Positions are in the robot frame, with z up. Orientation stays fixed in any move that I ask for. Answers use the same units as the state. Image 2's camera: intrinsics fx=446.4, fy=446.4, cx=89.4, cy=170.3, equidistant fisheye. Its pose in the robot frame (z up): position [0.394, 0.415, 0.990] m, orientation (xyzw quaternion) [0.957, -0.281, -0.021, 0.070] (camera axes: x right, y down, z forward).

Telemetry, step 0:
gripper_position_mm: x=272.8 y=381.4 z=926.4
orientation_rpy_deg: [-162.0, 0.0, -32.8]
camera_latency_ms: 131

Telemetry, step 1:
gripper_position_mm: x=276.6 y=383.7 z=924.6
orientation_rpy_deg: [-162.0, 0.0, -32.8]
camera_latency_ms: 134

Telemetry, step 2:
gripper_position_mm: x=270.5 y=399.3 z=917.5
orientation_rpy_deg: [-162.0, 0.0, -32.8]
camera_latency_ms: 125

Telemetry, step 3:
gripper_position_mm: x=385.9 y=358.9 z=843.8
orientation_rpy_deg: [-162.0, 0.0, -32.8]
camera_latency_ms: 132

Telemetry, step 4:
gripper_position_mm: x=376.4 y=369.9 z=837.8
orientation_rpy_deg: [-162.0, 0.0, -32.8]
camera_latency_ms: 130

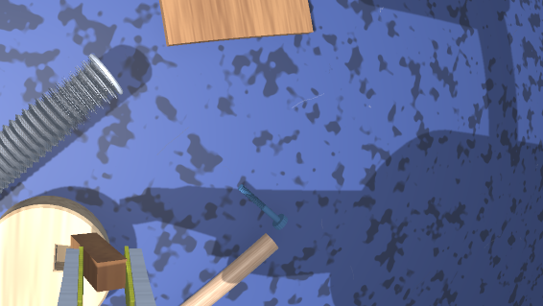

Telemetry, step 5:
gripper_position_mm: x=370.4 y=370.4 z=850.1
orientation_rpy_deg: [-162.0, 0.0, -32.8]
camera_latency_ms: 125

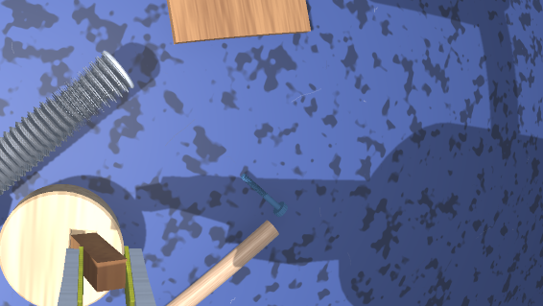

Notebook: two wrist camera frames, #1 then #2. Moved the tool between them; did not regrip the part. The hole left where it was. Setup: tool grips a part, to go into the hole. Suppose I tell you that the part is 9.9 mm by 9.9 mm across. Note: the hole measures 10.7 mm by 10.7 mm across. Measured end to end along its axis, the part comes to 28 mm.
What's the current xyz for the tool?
x=370.4 y=370.4 z=850.1

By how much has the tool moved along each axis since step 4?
x=-6.0 y=0.5 z=12.3
